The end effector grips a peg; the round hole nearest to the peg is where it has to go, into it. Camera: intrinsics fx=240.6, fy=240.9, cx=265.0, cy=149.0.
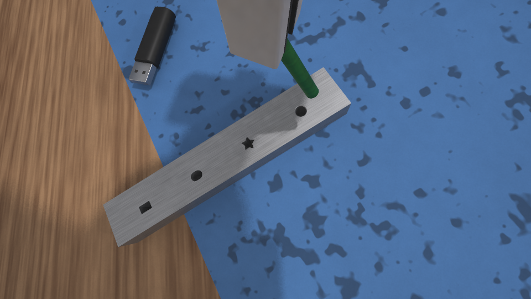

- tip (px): (312, 92)
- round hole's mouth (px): (300, 110)
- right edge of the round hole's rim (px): (306, 110)
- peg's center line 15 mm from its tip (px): (296, 68)
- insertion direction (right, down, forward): [0.16, 0.22, 0.96]
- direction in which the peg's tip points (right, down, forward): [0.50, 0.33, 0.80]
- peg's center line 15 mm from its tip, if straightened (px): (313, 71)
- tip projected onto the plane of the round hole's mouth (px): (311, 113)
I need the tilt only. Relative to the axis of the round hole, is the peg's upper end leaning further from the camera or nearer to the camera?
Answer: further
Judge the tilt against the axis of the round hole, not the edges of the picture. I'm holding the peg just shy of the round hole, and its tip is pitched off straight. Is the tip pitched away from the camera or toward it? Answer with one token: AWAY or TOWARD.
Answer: TOWARD
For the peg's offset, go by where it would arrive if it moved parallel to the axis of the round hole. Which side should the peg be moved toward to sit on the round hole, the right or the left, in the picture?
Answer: left
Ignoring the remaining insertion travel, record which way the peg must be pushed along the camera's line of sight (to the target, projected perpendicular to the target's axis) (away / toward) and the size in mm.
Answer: Away, 1 mm
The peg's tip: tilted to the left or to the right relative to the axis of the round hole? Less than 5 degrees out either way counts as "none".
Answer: right
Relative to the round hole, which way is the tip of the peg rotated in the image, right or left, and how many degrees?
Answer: Right, 21 degrees
